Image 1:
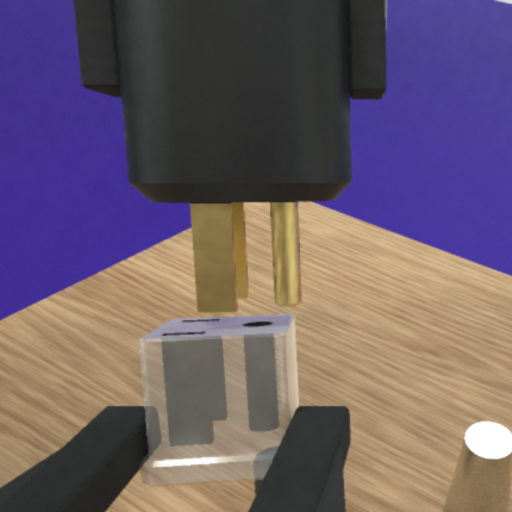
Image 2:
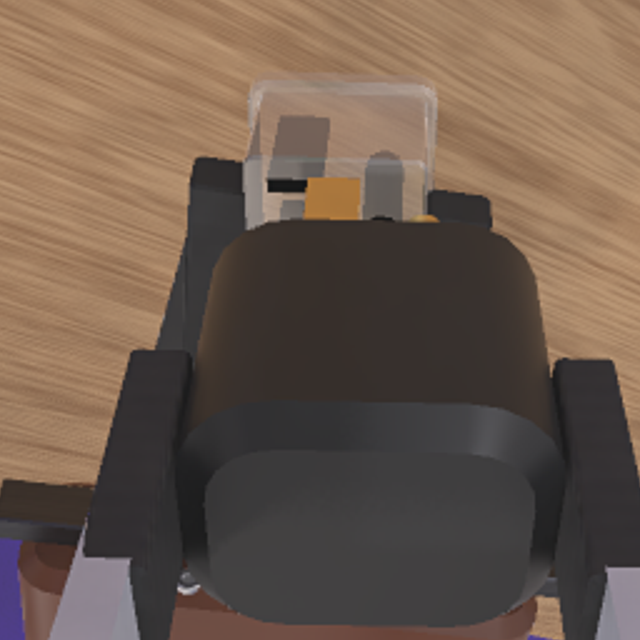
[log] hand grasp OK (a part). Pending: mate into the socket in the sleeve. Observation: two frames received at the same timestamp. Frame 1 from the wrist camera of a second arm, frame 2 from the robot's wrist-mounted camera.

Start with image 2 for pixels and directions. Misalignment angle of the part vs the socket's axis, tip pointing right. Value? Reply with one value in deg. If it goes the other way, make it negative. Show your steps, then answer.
Tip at (375, 227)
50 mm back along its center line: (370, 513)
If it were straight, that would be at (362, 492)
The difference has a component of 9.4 px right
At about 10.8 px/mm, that's 9.4 / 10.8 = 0.9 mm
Its back end leans asin(0.9 / 50) = 1° that way, so its tip points left
Final answer: -1
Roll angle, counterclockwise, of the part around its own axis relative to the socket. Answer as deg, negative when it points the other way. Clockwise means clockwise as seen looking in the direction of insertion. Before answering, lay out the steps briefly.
Across its tip, its midline runs from (309, 226) to (441, 229)
Matched to the socket, that would run from (309, 226) to (441, 229)
So it's rolled about 0°
Final answer: 0
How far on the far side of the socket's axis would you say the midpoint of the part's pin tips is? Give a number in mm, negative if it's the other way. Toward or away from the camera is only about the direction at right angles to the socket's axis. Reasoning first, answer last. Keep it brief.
Image 2: tip at (375, 227), socket at (335, 232)
Image 1: tip at (254, 305), socket at (223, 325)
Let g be the gap along the axis, d the offset away from image 2's camera, and s the offset to the right in image 2
s ≈ 5.0 mm
In image 2 it looks -1.2 mm out along the axis: 0.49 g + 0.87 d - 0.03 s = -1.2
In image 1 it looks 3.2 mm out along the axis: 0.99 g - 0.16 d - 0.04 s = 3.2
Solving: g = 3.0 mm, d = -2.9 mm
Final answer: -2.9
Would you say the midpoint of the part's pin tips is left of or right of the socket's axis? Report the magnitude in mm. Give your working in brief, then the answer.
Tip at (375, 227), socket at (335, 232)
Gap along the axis ≈ 3.0 mm
Pushed straight in, it lands at (376, 216)
Its miss has a component of 39.5 px right
Scale that way ≈ 7.91 px/mm
Offset = 39.5 / 7.91 = 5.0 mm
Final answer: right, 5.0 mm
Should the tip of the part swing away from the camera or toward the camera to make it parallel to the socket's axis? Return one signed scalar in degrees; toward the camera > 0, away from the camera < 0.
-3
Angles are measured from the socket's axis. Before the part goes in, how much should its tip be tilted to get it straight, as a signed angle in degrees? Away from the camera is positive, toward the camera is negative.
+3°
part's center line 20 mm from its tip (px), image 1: (248, 191)
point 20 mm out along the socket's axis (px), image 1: (215, 209)
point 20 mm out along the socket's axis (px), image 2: (326, 318)
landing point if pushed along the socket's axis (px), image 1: (255, 321)
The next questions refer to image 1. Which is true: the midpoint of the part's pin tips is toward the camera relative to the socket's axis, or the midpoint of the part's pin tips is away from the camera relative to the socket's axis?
away
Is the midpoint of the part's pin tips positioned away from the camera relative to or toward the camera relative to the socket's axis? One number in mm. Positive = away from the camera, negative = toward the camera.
1.6
